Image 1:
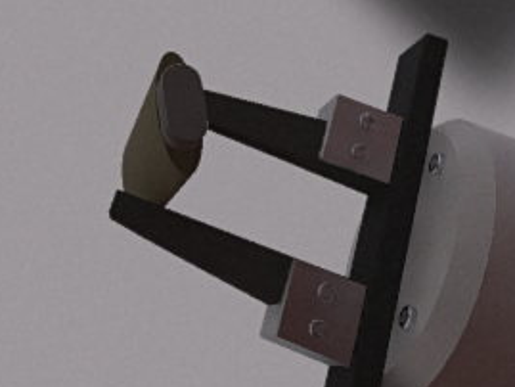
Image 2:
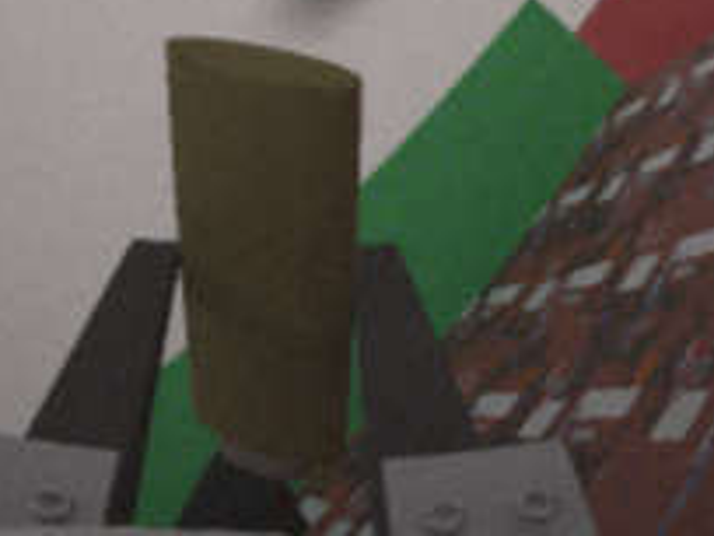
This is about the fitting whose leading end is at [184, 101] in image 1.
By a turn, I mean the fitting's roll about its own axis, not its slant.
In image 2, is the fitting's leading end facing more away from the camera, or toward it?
Away
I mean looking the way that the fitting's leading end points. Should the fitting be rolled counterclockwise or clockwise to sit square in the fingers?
Counterclockwise
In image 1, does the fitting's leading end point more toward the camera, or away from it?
Toward
